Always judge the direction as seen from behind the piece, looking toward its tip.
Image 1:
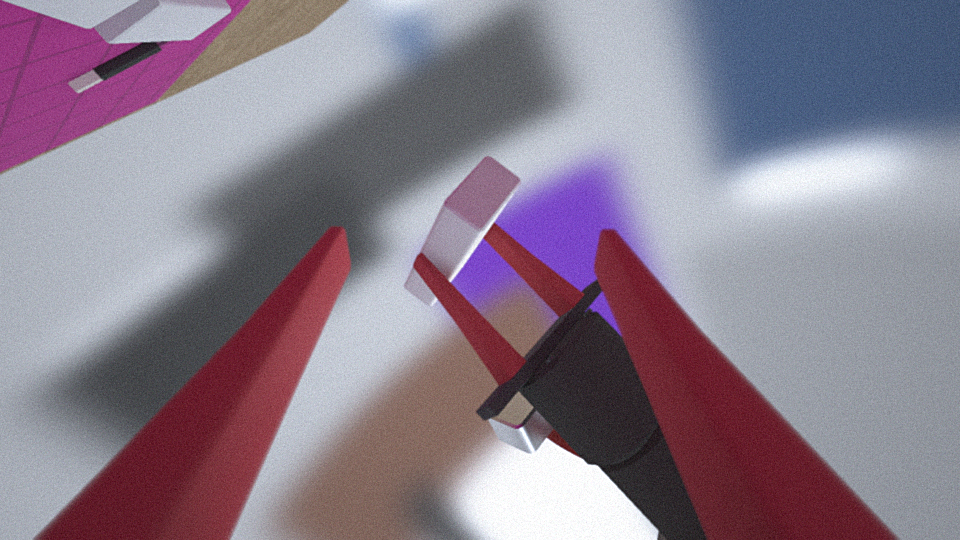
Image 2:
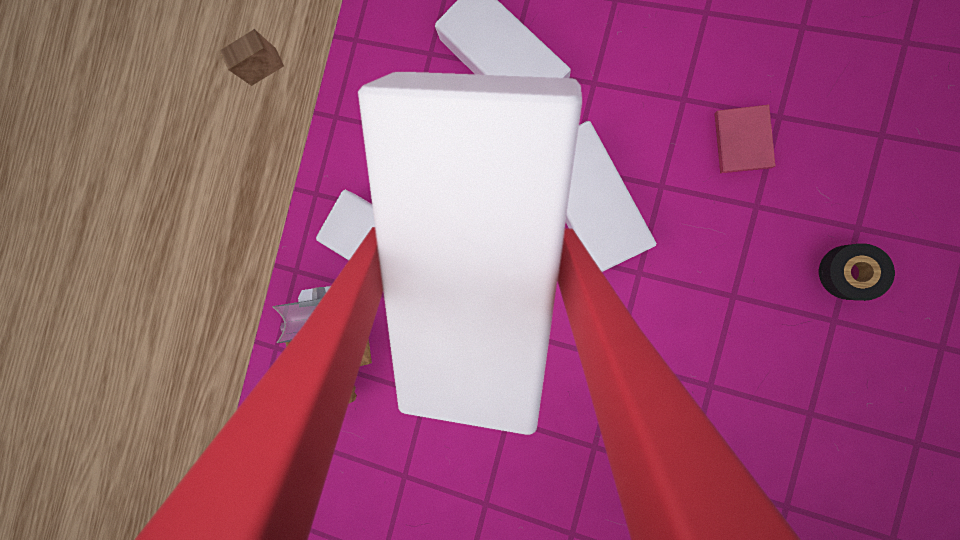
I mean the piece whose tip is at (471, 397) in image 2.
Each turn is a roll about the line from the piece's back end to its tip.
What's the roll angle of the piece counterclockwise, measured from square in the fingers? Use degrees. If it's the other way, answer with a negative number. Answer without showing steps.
-10.9
